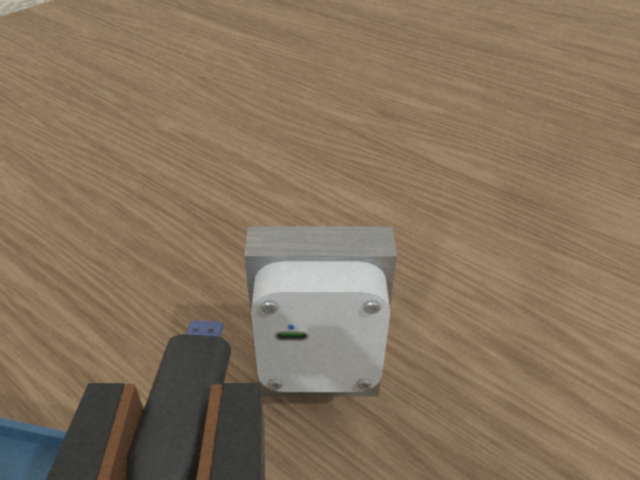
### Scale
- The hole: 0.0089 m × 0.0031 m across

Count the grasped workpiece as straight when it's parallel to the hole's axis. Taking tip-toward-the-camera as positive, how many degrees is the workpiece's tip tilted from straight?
-3 degrees

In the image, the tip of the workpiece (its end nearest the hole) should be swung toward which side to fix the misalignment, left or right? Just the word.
left

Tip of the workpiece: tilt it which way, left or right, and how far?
4° to the left

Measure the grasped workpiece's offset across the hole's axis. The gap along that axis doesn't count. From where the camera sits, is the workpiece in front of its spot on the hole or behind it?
in front

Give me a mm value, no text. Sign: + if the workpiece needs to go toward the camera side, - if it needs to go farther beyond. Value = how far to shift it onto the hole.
-24.4

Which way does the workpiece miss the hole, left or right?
left

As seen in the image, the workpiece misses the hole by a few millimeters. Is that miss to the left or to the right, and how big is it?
To the left, 22.8 mm

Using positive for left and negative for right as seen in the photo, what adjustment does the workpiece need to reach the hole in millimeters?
-22.8 mm
